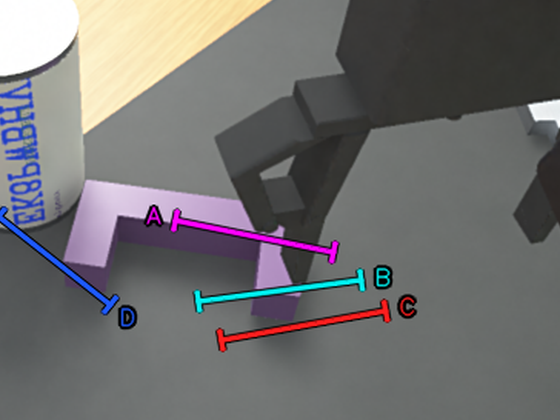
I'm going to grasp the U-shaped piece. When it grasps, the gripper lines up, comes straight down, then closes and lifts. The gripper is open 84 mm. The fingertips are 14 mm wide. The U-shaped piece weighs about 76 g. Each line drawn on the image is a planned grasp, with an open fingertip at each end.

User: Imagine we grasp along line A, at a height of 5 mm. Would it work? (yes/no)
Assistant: no
